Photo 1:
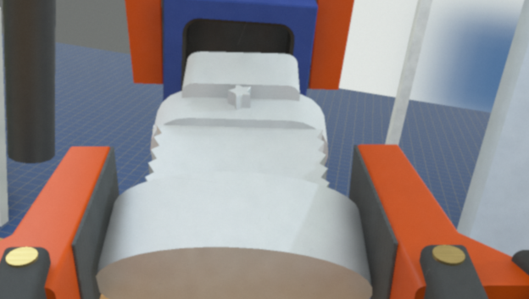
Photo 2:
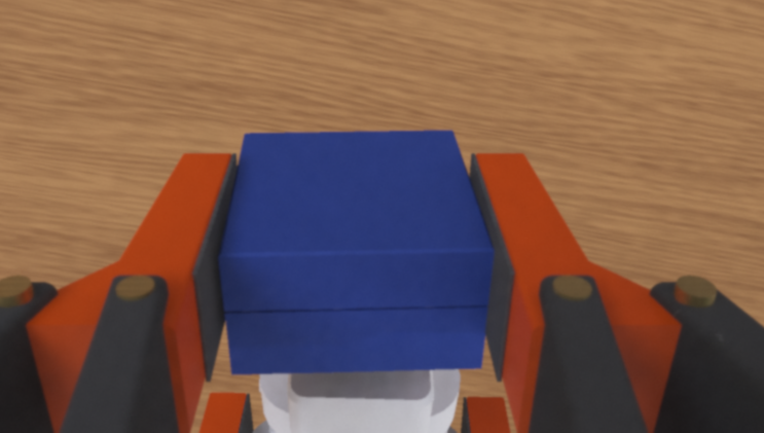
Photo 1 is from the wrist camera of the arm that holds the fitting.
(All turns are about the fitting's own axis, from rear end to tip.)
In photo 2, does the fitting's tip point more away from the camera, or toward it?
Toward
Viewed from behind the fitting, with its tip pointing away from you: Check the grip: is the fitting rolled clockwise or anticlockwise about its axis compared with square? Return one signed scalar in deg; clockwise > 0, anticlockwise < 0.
+1
